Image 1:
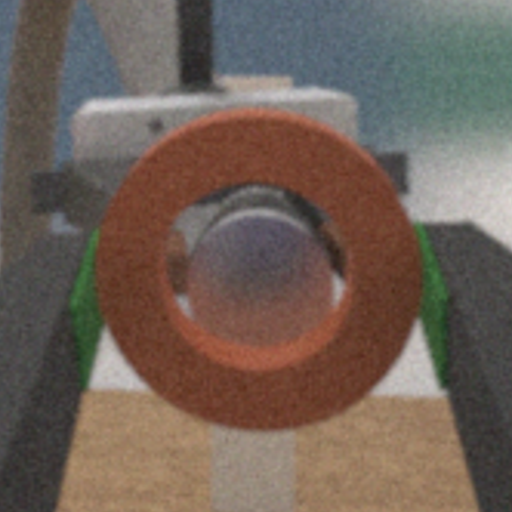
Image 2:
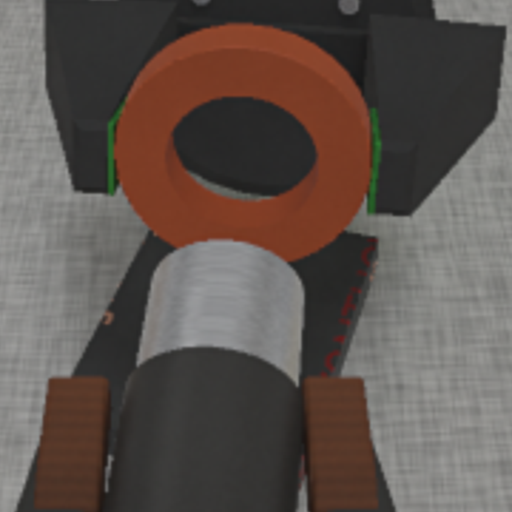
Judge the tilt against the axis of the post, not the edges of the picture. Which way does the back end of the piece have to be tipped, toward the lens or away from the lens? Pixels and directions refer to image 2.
Toward the lens
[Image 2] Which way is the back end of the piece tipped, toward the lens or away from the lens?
Away from the lens
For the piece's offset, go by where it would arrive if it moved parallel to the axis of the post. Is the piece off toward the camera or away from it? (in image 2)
toward
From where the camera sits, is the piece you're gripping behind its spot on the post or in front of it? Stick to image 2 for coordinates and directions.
In front
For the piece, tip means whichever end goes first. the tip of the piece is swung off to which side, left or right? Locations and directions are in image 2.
left
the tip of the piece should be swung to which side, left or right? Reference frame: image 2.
right
